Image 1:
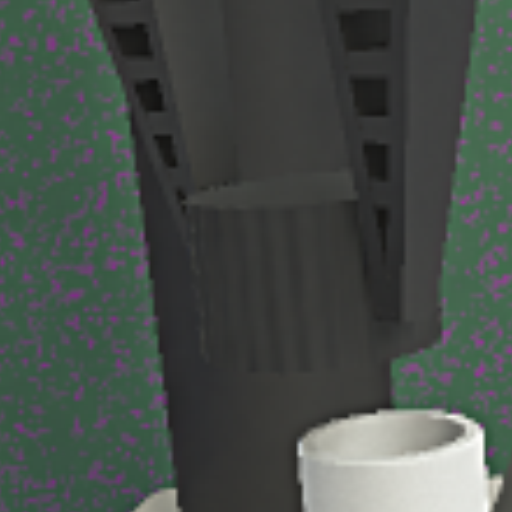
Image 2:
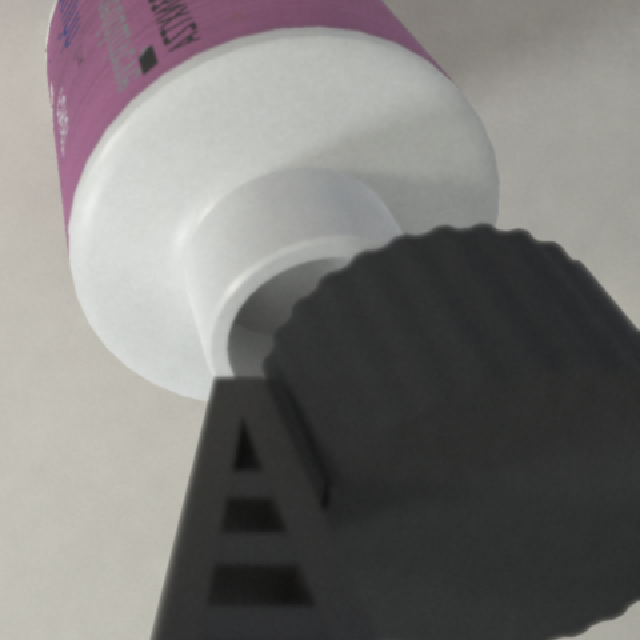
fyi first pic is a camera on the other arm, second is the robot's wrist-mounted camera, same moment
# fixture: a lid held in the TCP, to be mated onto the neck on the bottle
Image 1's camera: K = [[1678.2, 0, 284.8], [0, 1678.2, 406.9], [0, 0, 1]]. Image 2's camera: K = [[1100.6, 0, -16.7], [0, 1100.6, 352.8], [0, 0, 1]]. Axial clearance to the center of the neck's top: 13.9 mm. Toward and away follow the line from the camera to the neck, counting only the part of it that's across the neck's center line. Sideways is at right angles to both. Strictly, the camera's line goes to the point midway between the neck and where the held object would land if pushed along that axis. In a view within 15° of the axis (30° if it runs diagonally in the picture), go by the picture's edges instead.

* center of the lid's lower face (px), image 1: x=322, y=343
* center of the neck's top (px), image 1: x=389, y=434
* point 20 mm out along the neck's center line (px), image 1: x=378, y=298
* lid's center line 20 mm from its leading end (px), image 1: x=309, y=204
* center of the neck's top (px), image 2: x=321, y=337
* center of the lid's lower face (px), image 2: x=429, y=371
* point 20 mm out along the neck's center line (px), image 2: x=371, y=452
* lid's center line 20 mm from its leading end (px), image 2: x=504, y=508
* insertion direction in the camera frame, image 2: [0.00, -0.59, 0.81]
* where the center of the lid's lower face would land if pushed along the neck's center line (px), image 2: x=389, y=296
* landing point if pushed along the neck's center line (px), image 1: x=330, y=436
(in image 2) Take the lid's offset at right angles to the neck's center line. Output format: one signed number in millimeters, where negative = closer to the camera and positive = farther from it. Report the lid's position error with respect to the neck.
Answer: -1.6
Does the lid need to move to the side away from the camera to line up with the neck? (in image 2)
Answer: Yes
